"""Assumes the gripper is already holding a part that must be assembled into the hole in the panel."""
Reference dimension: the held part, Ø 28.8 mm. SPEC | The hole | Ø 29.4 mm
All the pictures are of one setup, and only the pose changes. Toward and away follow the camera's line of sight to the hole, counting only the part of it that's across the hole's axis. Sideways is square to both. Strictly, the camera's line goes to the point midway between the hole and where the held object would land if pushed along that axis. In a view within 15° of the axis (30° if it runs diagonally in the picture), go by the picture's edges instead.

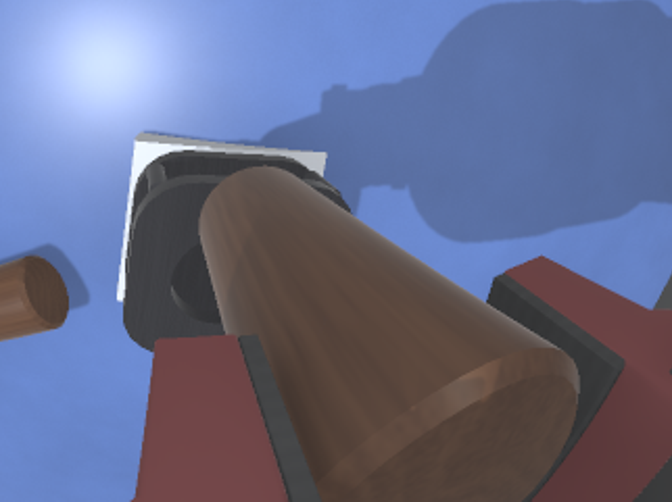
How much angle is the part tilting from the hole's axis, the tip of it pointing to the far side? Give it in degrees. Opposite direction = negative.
7
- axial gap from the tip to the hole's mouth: 4 mm

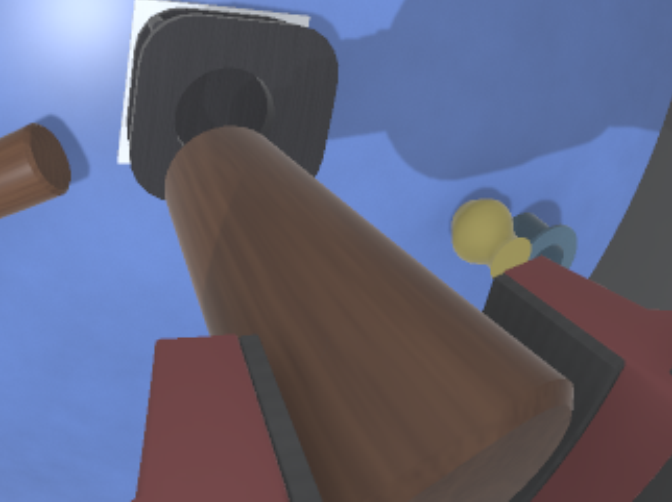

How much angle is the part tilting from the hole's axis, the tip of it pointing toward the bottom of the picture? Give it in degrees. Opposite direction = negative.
4

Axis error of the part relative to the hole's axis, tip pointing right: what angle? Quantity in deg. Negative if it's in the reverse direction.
-1
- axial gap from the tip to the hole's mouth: 25 mm

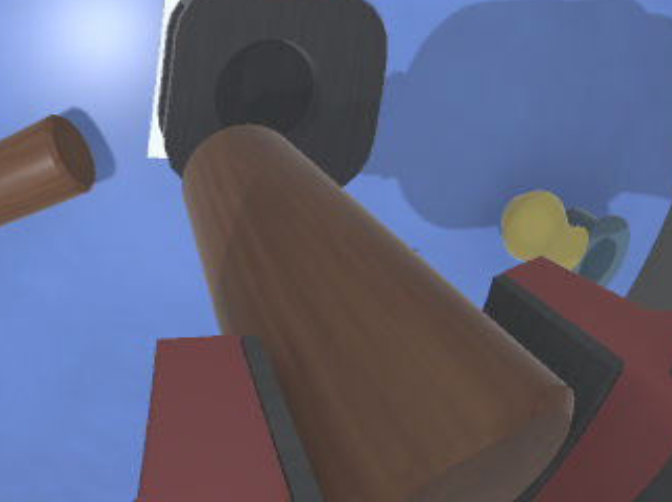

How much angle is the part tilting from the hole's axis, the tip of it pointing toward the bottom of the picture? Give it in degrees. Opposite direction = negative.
0

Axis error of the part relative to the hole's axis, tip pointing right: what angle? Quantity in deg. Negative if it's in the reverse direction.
0
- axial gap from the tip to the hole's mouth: 12 mm

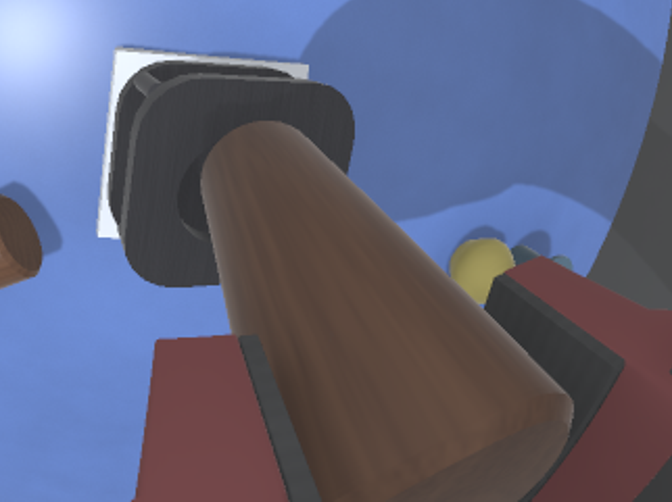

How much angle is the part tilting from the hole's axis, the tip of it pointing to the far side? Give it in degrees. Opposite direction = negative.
10

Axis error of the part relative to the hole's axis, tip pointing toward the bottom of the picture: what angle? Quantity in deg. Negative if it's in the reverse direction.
-9
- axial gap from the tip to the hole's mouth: 3 mm

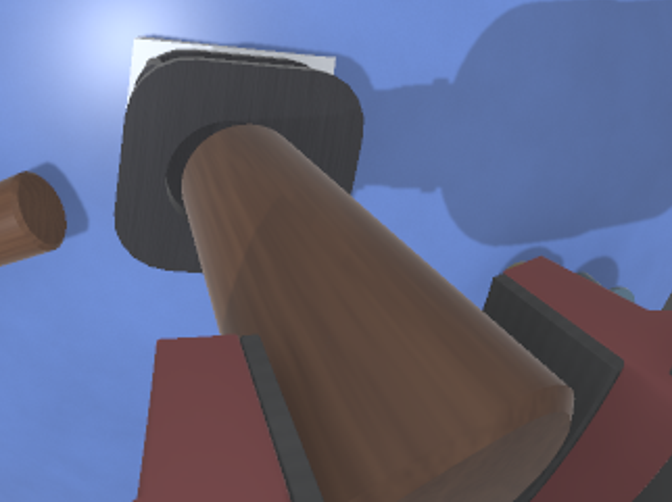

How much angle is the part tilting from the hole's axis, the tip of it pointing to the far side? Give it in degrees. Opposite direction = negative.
-2

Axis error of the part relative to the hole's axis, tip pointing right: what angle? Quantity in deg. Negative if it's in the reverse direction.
-3
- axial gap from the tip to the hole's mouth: 2 mm

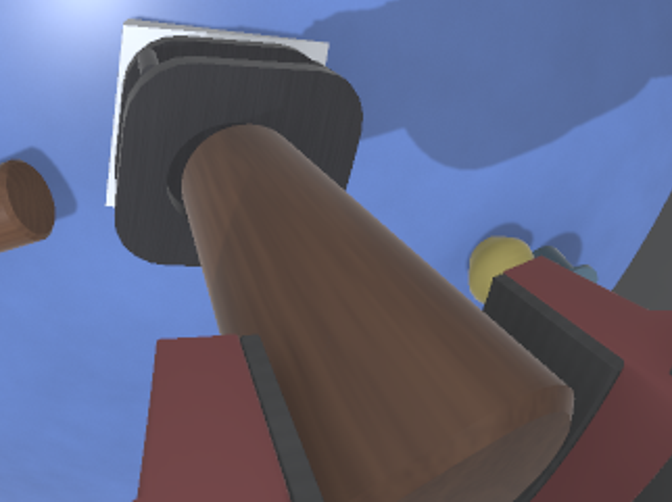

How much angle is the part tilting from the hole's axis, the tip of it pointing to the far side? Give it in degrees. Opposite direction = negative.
7
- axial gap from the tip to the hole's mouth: 2 mm
